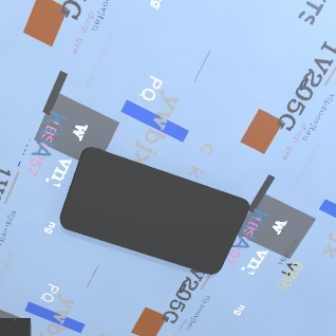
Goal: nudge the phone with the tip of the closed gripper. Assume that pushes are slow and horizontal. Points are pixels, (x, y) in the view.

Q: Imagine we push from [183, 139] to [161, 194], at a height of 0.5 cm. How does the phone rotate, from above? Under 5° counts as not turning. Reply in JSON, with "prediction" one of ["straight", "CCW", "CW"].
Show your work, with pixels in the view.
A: In the view, it goes mostly down.
The center of mass is at [153, 213].
The push's line passes through the center of mass.
Pushing down, through the center of mass, slides it with almost no turn.
Answer: {"prediction": "straight"}
